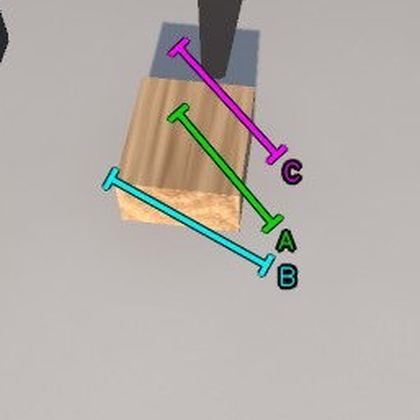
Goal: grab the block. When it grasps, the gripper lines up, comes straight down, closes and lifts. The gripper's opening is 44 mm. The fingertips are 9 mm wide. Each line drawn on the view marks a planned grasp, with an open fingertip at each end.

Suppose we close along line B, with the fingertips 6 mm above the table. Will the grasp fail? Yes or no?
Yes
